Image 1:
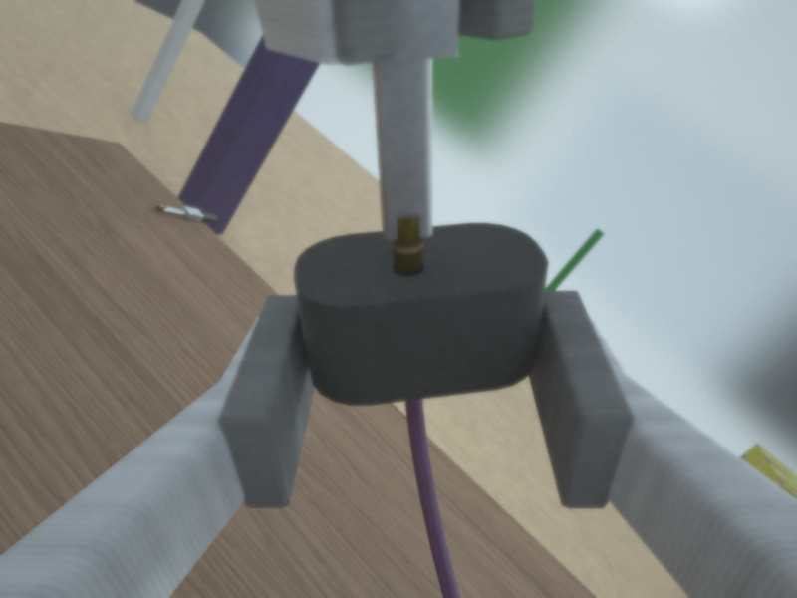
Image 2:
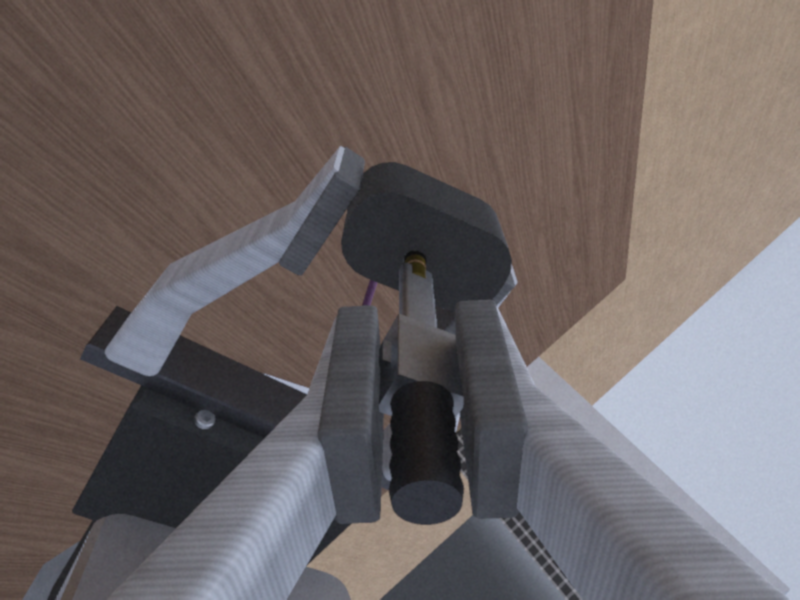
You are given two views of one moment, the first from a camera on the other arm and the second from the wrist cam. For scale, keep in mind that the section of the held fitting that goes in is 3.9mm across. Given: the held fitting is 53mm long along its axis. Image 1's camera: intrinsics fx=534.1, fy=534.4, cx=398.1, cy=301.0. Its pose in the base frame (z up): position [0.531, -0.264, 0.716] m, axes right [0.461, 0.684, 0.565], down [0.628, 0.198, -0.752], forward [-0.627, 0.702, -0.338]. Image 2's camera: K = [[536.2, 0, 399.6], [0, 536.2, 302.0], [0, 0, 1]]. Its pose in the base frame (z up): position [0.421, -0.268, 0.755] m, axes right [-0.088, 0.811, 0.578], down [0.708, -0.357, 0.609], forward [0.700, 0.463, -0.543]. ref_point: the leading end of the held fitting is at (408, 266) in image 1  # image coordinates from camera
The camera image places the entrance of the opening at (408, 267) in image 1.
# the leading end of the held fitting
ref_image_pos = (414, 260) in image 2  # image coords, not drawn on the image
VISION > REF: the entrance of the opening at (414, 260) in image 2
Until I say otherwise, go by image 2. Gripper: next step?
It's lined up and straight, so guide it straight in.
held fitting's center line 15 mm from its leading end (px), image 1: (404, 150)
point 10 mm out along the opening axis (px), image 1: (406, 194)
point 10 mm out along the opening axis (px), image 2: (416, 288)
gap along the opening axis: 0.2 mm
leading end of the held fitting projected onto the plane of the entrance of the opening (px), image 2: (414, 260)
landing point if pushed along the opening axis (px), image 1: (408, 267)
